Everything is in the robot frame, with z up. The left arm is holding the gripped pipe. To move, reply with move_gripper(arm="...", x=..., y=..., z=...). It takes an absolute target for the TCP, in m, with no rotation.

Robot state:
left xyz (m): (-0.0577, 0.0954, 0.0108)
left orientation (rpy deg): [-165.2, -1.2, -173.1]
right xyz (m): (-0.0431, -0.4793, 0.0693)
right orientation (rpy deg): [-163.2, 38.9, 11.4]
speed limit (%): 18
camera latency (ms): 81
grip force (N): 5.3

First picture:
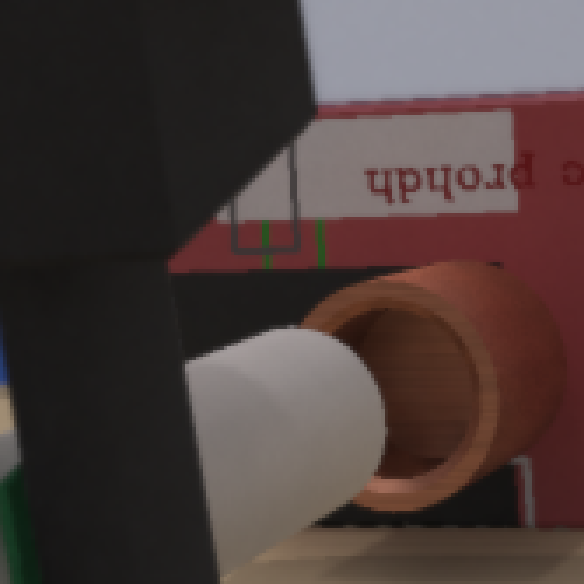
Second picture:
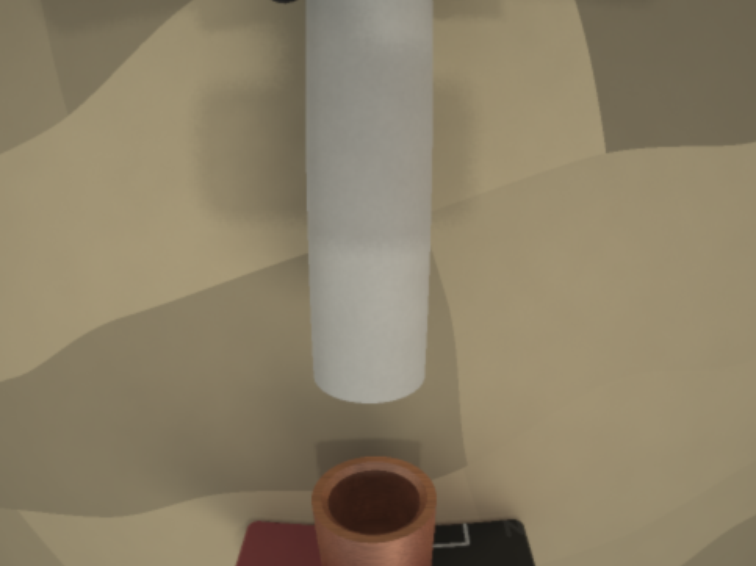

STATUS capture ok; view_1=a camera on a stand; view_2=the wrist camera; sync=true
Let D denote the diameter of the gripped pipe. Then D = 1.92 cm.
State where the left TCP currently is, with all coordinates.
(-0.0577, 0.0954, 0.0108)
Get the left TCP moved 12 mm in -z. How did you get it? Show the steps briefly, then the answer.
Now at (-0.0577, 0.0954, 0.0108)
Move by (0.0000, 0.0000, -0.0120)
x: -0.0577 + 0.0000 = -0.0577
y: 0.0954 + 0.0000 = 0.0954
z: 0.0108 - 0.0120 = -0.0012
Final answer: move_gripper(arm="left", x=-0.0577, y=0.0954, z=-0.0012)
